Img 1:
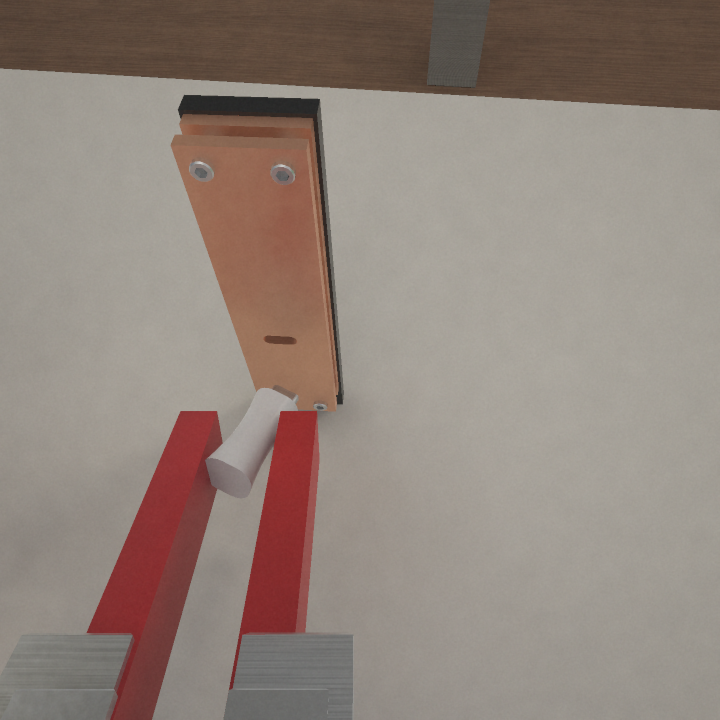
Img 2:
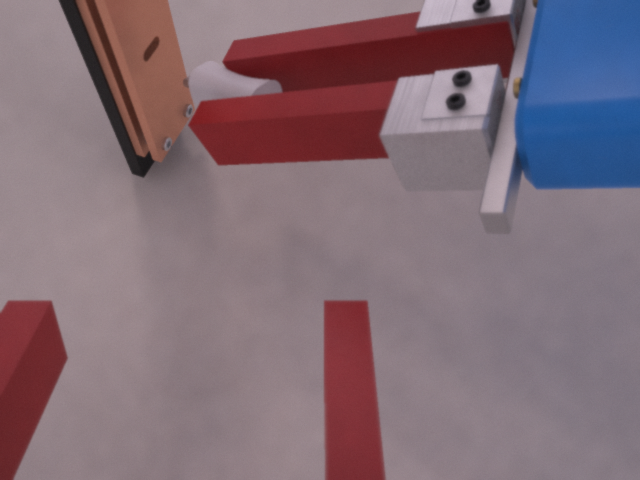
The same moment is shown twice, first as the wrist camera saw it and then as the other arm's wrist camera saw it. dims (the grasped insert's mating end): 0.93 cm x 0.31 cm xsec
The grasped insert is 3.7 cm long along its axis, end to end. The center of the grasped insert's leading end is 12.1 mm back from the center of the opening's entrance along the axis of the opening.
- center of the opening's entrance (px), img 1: (280, 340)
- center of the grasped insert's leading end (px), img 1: (286, 392)
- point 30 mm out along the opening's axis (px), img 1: (264, 426)
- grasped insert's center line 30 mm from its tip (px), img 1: (239, 460)
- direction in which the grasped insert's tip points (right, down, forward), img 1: [0.34, -0.59, 0.73]
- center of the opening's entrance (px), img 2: (151, 48)
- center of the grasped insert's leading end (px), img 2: (192, 78)
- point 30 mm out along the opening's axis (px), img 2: (232, 72)
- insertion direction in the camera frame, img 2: [-0.93, -0.31, 0.19]
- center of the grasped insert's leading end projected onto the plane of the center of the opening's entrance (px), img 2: (161, 69)
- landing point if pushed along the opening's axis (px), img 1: (291, 360)

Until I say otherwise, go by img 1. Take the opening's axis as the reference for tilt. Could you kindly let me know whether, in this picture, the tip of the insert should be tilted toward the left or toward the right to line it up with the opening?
The tip should be tilted toward the left.

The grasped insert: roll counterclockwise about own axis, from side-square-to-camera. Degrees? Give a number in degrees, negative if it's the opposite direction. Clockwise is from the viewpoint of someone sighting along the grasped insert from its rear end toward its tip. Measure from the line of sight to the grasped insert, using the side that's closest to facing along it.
+12.5

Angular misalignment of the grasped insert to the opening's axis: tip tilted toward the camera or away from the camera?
away

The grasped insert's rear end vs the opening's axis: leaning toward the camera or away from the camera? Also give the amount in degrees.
toward, 14.2°

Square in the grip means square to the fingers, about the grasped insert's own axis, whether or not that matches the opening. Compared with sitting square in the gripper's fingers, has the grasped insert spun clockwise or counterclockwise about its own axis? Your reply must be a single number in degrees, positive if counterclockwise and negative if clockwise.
-16.7

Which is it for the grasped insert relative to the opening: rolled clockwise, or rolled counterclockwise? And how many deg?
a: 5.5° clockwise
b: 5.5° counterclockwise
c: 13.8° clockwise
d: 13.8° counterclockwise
c

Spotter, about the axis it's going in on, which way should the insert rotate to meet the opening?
Counterclockwise

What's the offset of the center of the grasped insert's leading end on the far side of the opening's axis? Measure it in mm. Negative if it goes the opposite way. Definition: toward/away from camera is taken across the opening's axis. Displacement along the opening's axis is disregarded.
+10.8

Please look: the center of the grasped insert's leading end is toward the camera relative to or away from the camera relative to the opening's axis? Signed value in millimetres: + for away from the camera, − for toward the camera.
+10.8

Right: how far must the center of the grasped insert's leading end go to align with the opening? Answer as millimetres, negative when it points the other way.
-4.7

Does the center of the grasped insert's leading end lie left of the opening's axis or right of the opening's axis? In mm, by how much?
right, 4.7 mm
